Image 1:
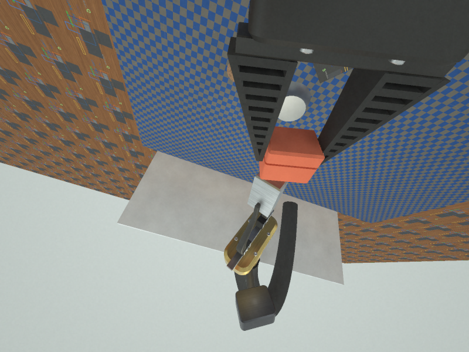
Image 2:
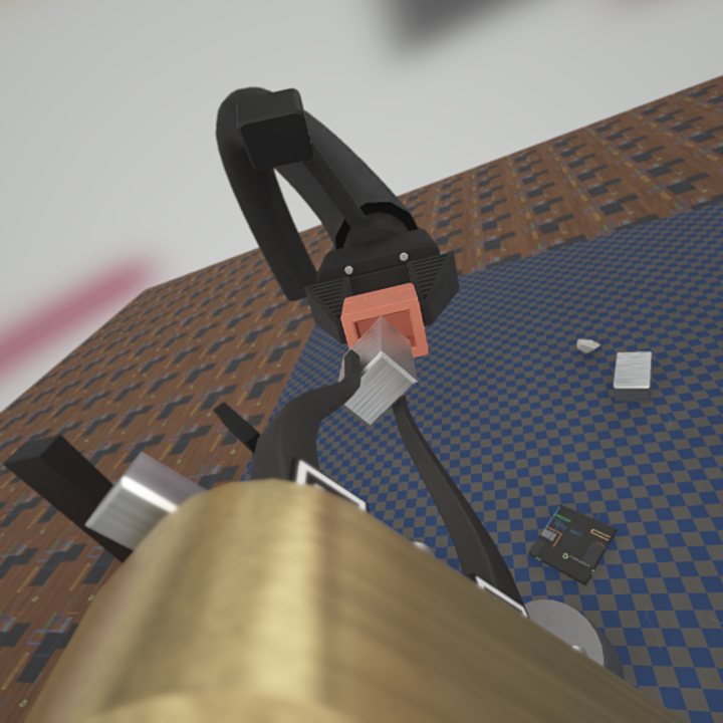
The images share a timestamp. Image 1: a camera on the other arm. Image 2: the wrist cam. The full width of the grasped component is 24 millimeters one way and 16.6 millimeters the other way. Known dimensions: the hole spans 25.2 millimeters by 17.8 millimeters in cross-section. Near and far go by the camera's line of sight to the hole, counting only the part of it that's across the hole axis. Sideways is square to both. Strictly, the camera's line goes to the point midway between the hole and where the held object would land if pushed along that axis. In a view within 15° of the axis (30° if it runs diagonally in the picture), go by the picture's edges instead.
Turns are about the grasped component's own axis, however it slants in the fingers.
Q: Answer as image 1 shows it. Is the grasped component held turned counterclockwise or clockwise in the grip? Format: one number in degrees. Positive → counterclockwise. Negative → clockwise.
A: 0
